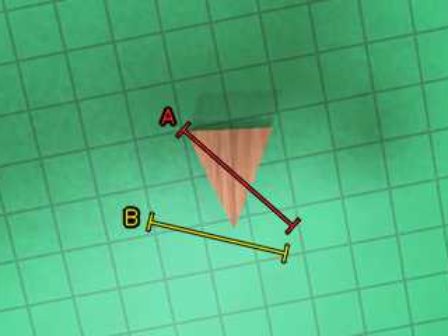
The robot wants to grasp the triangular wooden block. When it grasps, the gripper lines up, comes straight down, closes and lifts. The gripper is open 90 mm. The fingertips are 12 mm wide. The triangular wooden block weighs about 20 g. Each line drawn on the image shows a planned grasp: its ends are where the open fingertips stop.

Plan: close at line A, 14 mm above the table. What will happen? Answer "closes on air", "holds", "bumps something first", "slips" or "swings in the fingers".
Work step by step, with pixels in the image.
Open fingertips: [183, 129] and [292, 226]
Way in: clear.
The fingers overlap it by 8 mm from their tips.
Width at the pads: 53 mm
Once gripped, the pads press on it about 10° from head-on.
Weight: about 20 g
Center of mass: [231, 162], 7 mm horizontally from the middle of where it's gripped
The pads can hold that.
Answer: holds
